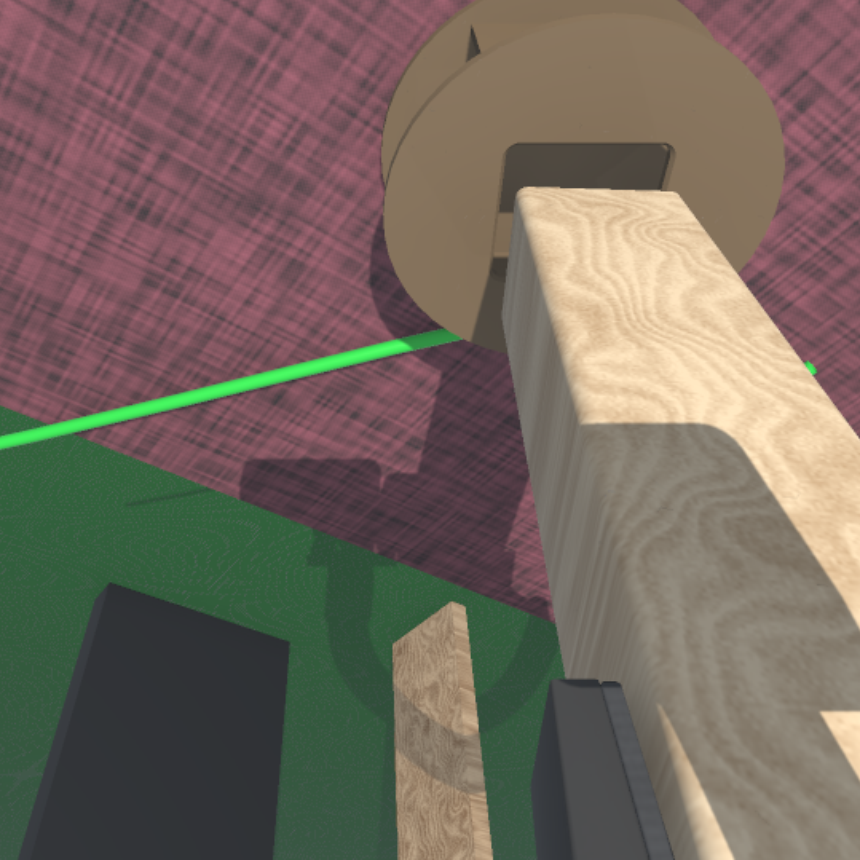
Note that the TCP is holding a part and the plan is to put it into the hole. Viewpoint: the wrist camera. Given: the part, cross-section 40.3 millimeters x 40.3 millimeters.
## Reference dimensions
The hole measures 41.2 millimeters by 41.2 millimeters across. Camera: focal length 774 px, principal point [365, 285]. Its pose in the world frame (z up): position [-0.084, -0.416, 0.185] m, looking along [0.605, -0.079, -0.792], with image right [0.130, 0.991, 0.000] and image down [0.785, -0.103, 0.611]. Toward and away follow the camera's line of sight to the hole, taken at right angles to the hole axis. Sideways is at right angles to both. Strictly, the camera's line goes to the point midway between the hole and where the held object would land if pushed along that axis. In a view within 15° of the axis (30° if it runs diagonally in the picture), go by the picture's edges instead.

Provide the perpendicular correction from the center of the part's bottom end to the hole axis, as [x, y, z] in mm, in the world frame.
[-7.1, -0.4, 0.0]
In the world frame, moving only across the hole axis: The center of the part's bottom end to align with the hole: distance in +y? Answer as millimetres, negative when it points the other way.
-0.4
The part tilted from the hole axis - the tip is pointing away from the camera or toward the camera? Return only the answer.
away
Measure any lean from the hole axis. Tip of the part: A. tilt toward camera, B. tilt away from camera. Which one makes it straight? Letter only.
A
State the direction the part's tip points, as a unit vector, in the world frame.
[0.14, 0.04, -0.99]
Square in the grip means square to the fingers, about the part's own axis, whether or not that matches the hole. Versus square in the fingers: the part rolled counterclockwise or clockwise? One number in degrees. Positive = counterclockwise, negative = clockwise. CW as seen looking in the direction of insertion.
-1
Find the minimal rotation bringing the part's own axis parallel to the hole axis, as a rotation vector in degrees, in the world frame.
[-2, 8, 0]
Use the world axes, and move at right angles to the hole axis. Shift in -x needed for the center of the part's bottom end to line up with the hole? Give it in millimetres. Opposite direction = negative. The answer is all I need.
7.1
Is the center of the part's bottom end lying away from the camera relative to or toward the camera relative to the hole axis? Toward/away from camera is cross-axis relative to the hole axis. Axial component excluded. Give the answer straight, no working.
away
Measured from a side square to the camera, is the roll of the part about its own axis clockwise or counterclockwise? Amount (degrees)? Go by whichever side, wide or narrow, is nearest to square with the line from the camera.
clockwise, 27°
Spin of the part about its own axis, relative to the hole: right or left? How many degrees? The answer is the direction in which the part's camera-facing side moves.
0°
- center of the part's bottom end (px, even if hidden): [586, 259]
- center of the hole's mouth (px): [577, 216]
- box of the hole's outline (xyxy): [491, 146, 674, 279]
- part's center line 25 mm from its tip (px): [606, 310]
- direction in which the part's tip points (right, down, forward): [0.06, -0.50, 0.87]
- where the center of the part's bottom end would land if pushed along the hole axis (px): [577, 238]
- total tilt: 9°
